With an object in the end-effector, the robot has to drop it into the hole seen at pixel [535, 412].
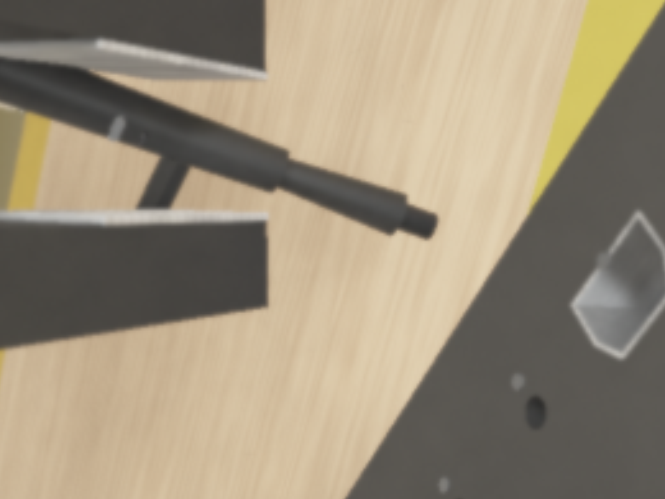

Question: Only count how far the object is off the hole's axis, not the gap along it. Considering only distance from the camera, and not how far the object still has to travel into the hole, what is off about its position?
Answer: It is too far from the camera

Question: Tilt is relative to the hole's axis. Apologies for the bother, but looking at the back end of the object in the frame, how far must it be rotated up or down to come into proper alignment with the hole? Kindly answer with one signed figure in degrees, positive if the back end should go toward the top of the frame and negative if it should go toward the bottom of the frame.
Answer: -15°

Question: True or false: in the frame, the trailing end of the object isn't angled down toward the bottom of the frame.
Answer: True

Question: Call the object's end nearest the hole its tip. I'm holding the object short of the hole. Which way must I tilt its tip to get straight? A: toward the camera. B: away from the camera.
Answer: B

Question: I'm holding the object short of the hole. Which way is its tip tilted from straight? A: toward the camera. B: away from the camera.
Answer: A

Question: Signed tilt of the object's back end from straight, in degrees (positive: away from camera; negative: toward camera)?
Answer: +10°

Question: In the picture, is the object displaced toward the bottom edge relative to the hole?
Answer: No

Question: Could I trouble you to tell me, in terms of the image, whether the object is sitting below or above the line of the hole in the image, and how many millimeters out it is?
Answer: Above, 23 mm

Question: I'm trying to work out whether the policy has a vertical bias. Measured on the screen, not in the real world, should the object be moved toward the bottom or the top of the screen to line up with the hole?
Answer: Bottom
